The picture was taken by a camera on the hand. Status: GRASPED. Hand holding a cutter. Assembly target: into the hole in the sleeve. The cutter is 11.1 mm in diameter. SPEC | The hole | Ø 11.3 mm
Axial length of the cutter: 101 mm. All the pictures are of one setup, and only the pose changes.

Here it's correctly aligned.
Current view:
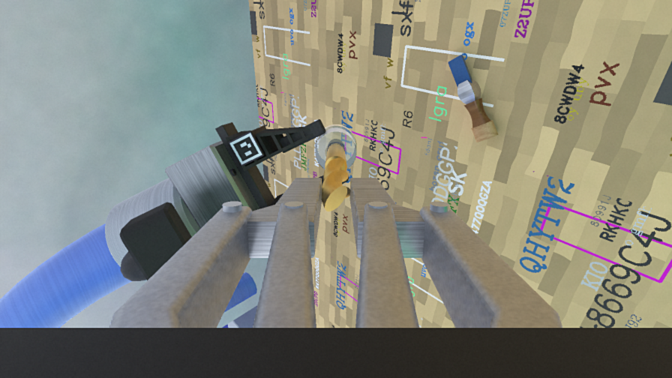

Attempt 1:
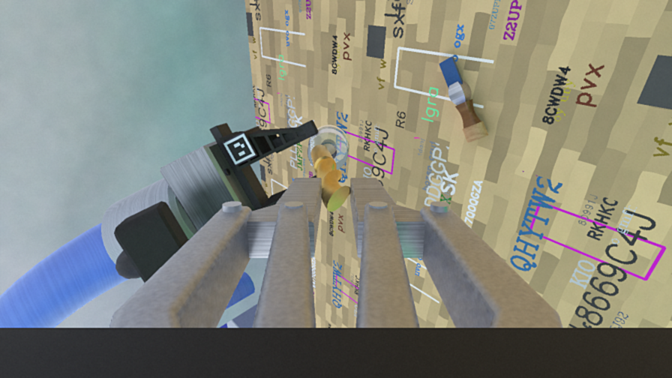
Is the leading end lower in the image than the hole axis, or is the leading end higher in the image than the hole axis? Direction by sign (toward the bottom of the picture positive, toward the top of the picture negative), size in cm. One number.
-0.06
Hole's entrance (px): [327, 152]

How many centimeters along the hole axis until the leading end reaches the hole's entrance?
Hard to tell from nearly end-on: about 0.00 to 1.90 cm. A side view would settle it.

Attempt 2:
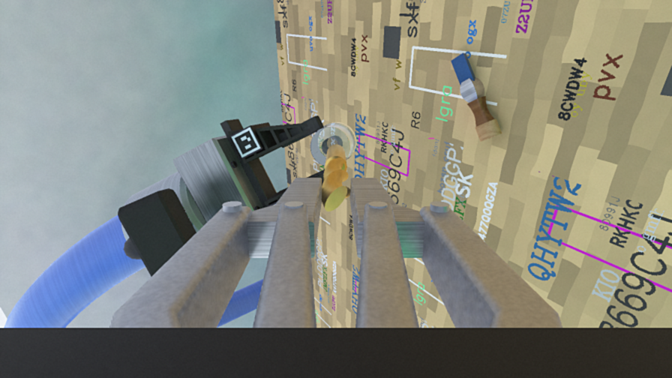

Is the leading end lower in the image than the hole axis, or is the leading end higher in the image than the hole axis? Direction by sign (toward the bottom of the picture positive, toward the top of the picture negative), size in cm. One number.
0.28
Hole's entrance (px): [330, 147]

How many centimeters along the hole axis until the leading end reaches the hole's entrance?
Hard to tell from nearly end-on: about 0.00 to 2.10 cm. A side view would settle it.

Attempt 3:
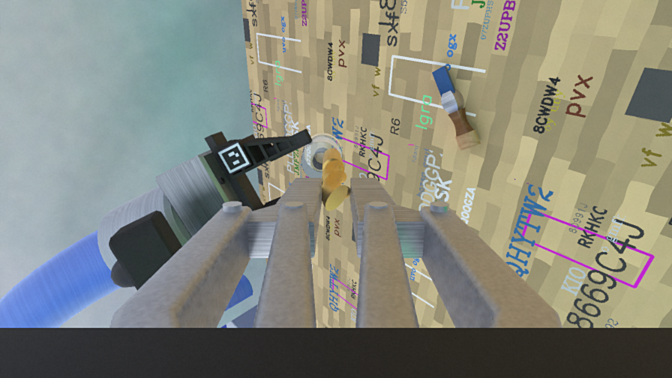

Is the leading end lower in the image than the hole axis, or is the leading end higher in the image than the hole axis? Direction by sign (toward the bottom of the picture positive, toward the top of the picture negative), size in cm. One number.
-0.43
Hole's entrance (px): [321, 161]

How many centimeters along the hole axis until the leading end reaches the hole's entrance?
Hard to tell from nearly end-on: about 0.00 to 2.00 cm. A side view would settle it.

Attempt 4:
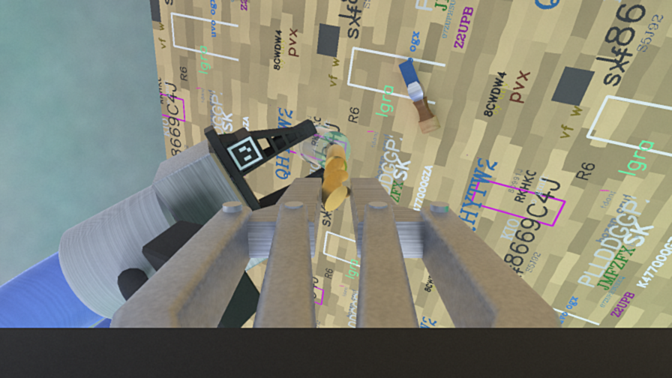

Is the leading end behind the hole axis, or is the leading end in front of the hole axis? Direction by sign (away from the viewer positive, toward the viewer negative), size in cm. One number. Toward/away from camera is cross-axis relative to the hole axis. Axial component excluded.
-0.35
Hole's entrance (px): [333, 150]
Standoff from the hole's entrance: 1.18 cm

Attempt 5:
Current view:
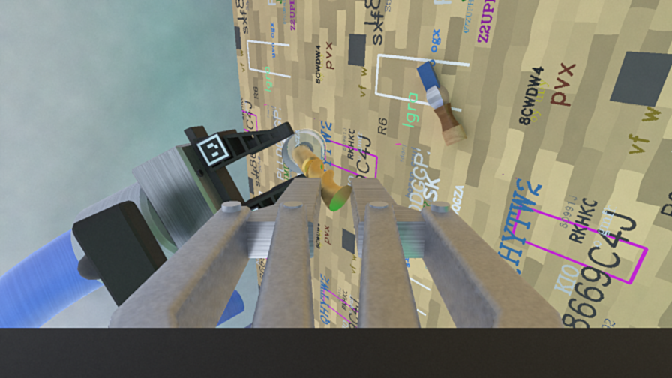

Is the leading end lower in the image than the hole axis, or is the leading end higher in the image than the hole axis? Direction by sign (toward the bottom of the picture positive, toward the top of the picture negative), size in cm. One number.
0.01
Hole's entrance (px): [302, 153]

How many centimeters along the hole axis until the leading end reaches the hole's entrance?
Hard to tell from nearly end-on: about 0.00 to 1.80 cm. A side view would settle it.
